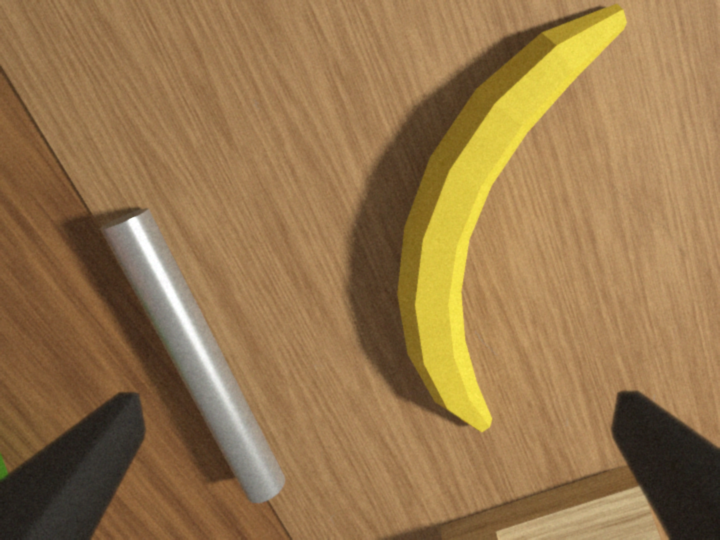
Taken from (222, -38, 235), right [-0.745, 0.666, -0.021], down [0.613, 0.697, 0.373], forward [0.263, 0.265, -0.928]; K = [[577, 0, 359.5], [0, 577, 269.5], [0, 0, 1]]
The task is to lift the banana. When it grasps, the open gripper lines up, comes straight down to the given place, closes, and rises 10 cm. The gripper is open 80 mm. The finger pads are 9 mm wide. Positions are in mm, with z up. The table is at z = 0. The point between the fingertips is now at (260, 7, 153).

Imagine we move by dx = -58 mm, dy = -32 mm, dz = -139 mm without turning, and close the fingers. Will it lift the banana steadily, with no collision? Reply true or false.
false

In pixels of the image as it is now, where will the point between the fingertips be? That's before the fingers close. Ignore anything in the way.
(438, 28)

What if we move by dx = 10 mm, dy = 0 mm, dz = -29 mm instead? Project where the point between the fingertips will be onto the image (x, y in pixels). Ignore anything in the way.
(341, 359)

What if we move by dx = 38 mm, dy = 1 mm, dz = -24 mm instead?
(250, 443)

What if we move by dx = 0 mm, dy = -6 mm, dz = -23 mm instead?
(356, 326)

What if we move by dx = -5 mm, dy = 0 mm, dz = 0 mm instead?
(398, 395)
